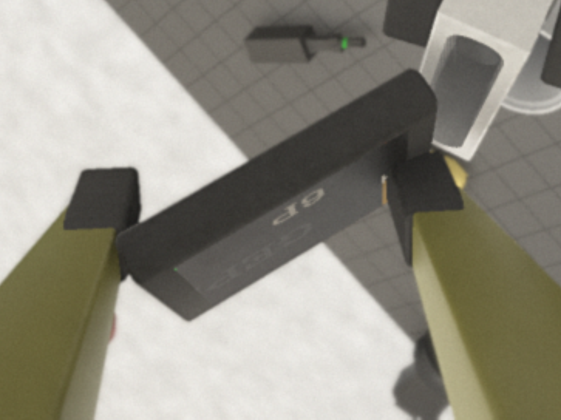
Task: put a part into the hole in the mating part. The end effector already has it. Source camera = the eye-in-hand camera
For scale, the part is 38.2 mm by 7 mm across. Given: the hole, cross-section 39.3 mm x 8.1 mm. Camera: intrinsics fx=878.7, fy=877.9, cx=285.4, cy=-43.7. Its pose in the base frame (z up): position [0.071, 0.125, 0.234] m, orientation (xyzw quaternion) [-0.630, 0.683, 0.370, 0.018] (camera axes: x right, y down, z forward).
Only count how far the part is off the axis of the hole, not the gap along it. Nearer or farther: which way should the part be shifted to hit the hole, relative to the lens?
Nearer
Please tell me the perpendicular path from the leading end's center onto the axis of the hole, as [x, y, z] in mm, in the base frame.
[3.4, -4.8, 1.9]
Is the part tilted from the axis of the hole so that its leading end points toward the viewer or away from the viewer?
Toward
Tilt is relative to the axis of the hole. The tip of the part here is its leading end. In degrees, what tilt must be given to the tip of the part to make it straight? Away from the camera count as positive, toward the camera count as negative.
+6°
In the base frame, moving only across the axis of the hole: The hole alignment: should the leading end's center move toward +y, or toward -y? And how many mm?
4.8 mm -y
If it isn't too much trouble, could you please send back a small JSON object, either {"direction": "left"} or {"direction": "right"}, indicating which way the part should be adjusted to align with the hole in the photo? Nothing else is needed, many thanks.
{"direction": "right"}
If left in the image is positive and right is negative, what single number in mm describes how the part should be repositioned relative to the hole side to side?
-2.7 mm
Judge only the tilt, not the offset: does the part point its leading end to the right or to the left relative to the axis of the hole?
Right
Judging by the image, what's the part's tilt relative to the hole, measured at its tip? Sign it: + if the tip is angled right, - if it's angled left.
33°
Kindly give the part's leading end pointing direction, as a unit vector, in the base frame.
[0.15, -0.61, -0.78]
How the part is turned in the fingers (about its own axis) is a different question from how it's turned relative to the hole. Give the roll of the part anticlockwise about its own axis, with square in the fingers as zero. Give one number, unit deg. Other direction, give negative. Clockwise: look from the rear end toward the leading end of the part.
13
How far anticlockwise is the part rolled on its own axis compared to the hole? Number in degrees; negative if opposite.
3
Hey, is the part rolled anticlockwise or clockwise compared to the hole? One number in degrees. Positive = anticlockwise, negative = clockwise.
3
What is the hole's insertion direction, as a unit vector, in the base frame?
[0.38, -0.11, -0.92]
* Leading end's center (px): (421, 127)
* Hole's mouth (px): (455, 98)
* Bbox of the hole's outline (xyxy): [416, 35, 504, 147]
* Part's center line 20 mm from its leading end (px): (306, 195)
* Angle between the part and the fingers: 75 degrees
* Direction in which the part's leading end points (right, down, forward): [0.87, -0.46, 0.18]
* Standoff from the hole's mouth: 4.4 mm
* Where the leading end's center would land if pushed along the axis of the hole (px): (432, 103)
